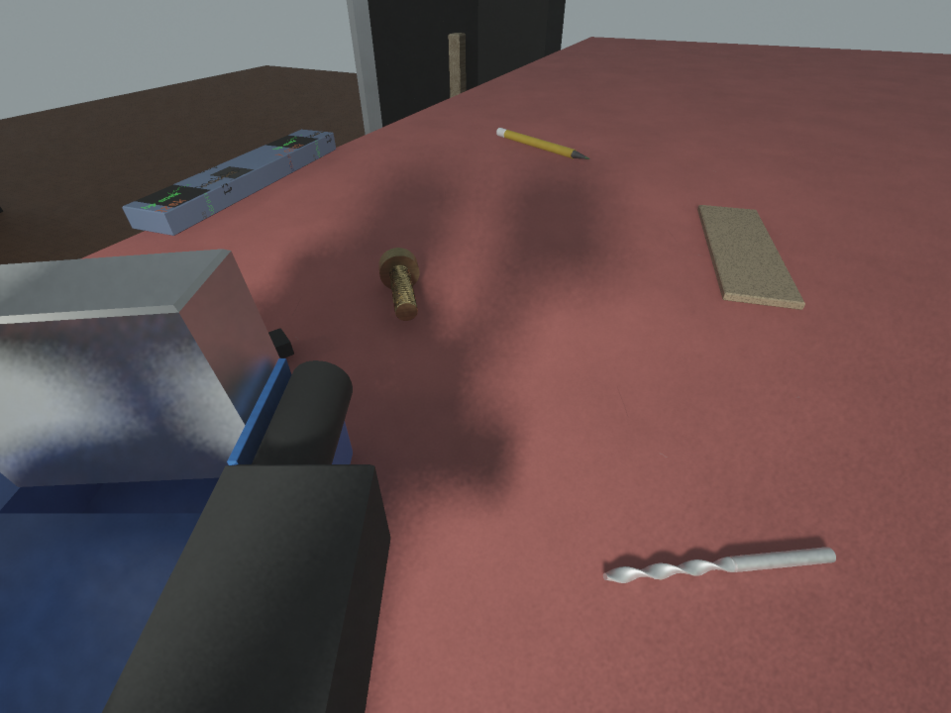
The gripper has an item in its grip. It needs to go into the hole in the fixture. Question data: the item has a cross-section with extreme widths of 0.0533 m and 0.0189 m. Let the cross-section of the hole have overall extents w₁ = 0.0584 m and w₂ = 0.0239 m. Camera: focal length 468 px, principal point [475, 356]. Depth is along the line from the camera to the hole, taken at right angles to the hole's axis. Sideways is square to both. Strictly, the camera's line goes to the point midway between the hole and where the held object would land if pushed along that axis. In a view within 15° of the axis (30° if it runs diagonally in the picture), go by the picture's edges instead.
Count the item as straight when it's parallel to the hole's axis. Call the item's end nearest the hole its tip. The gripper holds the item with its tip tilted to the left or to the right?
The tip is tilted to the right.
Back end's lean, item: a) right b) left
b
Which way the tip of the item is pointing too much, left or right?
It points too much to the right.
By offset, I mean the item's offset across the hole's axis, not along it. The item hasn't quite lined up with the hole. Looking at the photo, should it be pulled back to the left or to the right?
It should be pulled back to the left.
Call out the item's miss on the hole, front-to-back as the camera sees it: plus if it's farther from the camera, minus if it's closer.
-8 mm
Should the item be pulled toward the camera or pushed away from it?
pushed
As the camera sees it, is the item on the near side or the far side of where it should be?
the near side
